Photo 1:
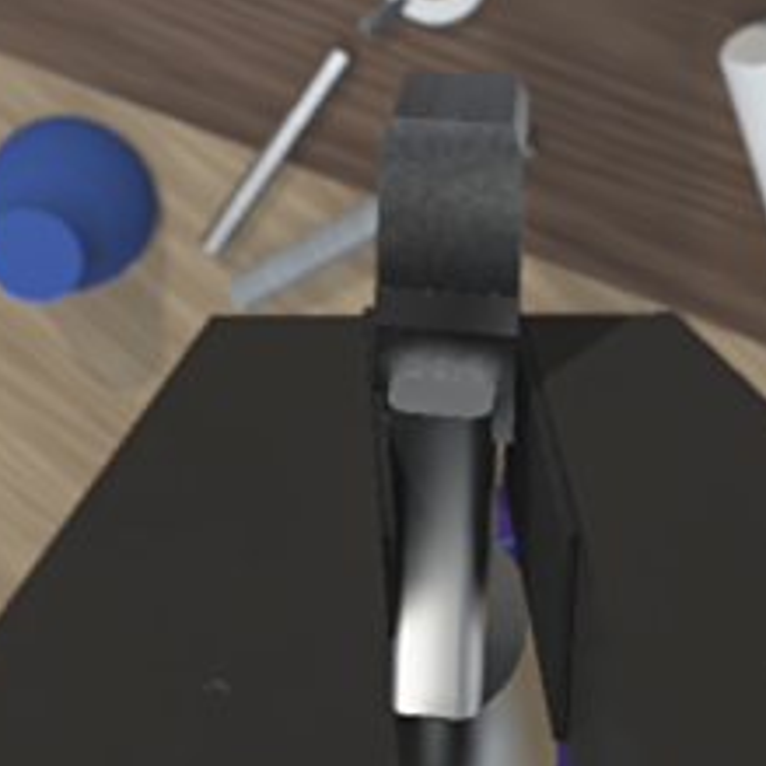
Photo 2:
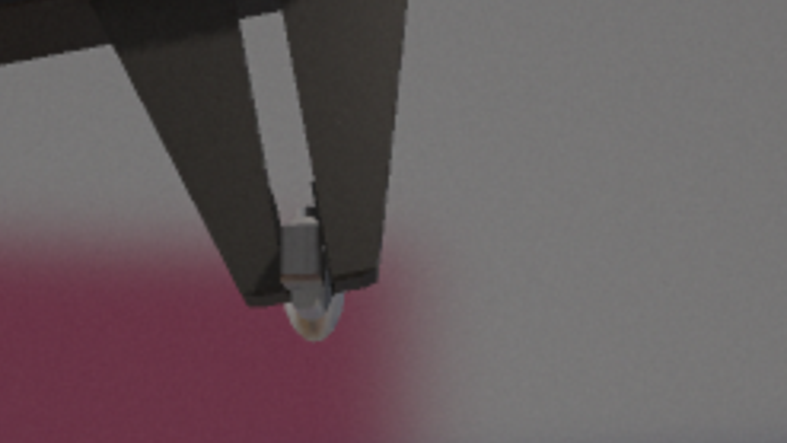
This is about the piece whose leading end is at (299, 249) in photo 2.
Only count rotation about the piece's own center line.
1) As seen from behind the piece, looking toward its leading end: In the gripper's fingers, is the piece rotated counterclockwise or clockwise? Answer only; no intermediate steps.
counterclockwise
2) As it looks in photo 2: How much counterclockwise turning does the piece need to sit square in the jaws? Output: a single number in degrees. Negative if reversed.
9
